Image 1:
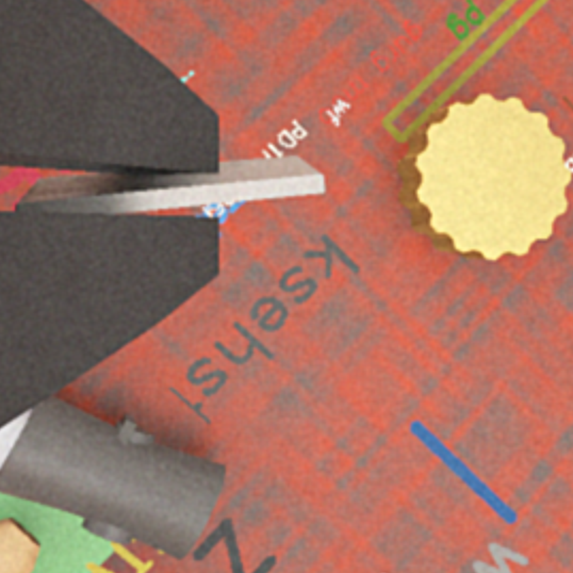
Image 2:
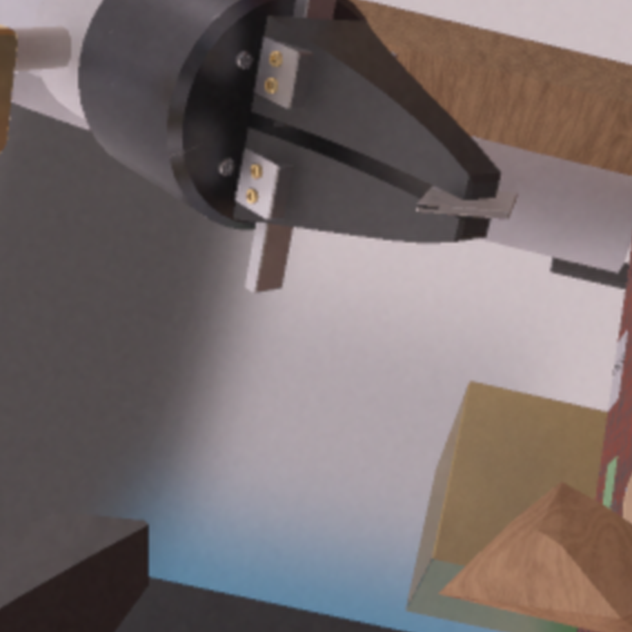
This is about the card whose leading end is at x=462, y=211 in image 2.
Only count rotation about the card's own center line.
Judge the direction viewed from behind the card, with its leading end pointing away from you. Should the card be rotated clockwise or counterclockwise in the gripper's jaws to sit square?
counterclockwise

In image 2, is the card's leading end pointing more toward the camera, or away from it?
toward

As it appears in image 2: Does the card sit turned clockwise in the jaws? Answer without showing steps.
no
